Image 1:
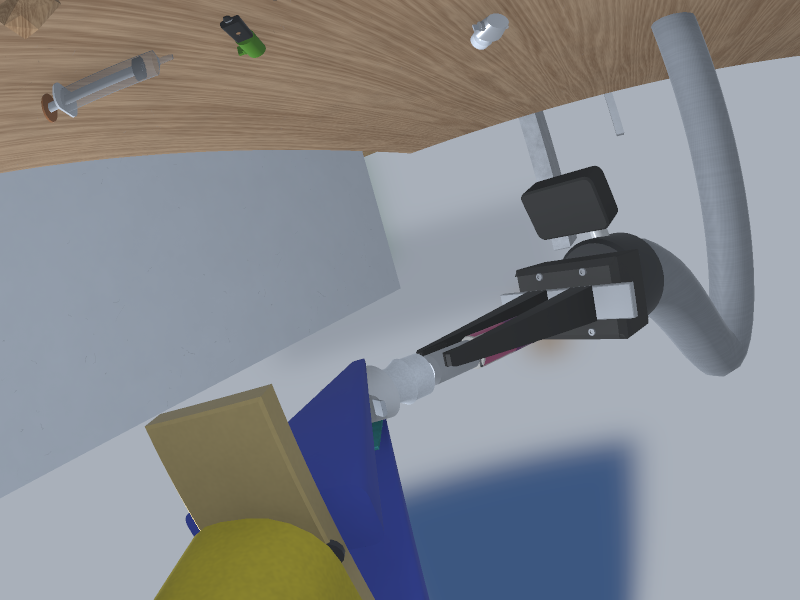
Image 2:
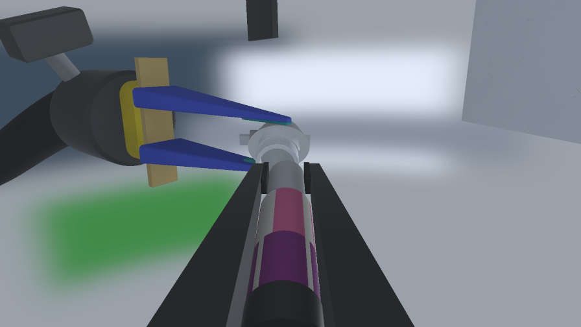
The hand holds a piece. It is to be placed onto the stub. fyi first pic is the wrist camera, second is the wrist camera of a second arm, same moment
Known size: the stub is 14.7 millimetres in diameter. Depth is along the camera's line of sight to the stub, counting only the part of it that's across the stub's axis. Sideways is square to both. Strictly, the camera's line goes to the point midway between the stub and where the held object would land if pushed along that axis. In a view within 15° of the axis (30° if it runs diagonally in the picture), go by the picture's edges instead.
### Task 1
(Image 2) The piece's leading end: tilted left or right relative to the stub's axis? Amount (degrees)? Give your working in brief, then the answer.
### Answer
Leading end at [277, 165]
30 mm back along its center line: [279, 143]
If it were straight, that would be at [279, 143]
The difference has a component of 0.0 px left
At about 1.91 px/mm, that's 0.0 / 1.91 = 0.0 mm
Its back end leans asin(0.0 / 30) = 0° that way
Answer: 0°
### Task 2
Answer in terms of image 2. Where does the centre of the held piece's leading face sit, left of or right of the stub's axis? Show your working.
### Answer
Leading end at [277, 165], stub at [286, 174]
Gap along the axis ≈ 6.9 mm
Pushed straight on, it lands at [276, 171]
Its miss has a component of 10.1 px left
Scale that way ≈ 2.33 px/mm
Offset = 10.1 / 2.33 = 4.3 mm
Answer: left
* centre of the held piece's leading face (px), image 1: [420, 374]
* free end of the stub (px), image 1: [427, 371]
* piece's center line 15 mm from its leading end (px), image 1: [393, 385]
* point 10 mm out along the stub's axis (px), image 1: [410, 378]
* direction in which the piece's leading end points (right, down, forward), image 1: [0.79, -0.22, 0.58]
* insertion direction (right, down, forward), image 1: [0.79, -0.22, 0.58]
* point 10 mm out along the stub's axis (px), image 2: [286, 165]
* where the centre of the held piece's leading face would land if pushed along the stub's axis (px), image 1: [432, 369]
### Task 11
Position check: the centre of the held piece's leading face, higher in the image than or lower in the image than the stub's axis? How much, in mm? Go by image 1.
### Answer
0.1 mm higher
